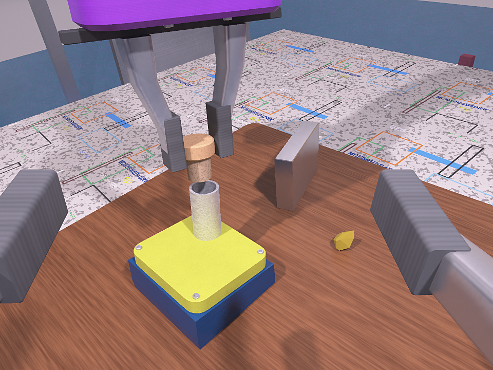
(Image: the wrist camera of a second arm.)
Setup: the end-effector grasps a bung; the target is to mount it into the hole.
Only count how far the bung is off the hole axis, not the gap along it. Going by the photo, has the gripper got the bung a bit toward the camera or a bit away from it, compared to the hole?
A bit toward the camera, 3 mm.
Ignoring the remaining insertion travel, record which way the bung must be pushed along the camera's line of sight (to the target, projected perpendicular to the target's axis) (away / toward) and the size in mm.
Away, 3 mm
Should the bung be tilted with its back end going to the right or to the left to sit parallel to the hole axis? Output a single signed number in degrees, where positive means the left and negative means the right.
-2
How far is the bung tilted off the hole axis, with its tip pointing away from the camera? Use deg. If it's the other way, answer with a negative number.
-3
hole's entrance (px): x=204, y=187
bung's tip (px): x=200, y=176
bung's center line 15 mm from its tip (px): x=197, y=157
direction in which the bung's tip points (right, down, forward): [0.05, 0.87, 0.49]
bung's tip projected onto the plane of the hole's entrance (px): x=201, y=189
